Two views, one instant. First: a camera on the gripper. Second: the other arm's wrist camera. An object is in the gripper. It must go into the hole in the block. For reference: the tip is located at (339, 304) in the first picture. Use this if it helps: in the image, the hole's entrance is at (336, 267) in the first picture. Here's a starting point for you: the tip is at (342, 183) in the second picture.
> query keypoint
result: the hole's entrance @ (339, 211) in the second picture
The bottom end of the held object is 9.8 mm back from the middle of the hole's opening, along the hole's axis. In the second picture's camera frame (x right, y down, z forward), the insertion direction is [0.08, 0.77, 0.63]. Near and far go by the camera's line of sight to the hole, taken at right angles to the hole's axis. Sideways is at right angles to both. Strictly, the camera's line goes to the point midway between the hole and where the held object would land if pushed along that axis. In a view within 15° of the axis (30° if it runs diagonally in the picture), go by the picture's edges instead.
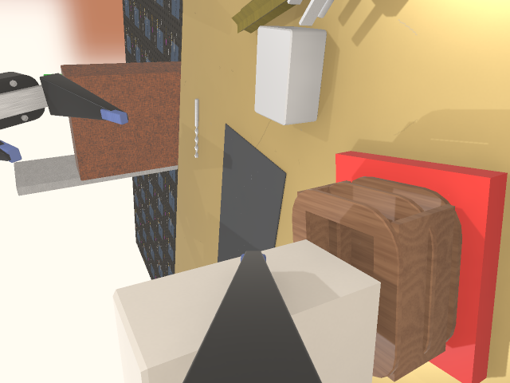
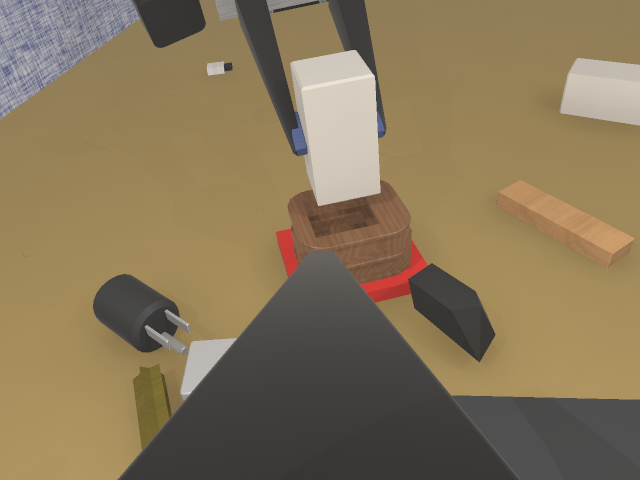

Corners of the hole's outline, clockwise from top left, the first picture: (305, 210), (373, 236), (372, 334), (308, 290)
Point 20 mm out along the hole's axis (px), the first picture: (292, 283)
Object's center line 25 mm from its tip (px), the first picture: (276, 328)
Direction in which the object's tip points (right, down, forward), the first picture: [0.87, -0.15, 0.46]
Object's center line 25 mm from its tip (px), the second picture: (338, 145)
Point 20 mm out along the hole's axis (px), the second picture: (337, 181)
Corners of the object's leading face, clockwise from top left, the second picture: (309, 174), (362, 163), (377, 193), (320, 206)
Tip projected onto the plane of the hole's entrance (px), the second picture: (343, 198)
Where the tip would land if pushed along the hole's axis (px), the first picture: (360, 295)

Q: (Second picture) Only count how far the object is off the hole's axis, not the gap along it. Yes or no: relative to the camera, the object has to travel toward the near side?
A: Yes

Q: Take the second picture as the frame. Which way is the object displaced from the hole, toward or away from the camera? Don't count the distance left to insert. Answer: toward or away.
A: away

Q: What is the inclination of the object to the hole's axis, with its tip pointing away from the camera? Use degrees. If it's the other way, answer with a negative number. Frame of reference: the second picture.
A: +1

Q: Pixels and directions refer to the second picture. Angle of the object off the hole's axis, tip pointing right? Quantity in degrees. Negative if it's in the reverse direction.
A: +2

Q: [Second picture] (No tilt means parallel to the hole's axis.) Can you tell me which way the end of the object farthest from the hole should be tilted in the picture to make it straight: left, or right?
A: Right

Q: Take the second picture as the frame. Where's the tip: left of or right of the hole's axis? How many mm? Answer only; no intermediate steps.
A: Right, 2.8 mm

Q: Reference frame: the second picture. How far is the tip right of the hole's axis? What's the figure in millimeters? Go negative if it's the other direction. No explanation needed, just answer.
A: +2.8

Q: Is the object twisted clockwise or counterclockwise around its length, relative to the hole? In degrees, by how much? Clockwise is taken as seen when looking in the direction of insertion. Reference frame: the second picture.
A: Clockwise, 3 degrees

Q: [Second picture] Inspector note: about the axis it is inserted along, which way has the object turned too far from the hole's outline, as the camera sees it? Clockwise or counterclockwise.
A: clockwise

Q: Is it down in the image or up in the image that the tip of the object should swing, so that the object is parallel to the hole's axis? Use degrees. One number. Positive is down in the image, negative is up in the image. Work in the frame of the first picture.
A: -2

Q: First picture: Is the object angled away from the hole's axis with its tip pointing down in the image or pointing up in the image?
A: Down
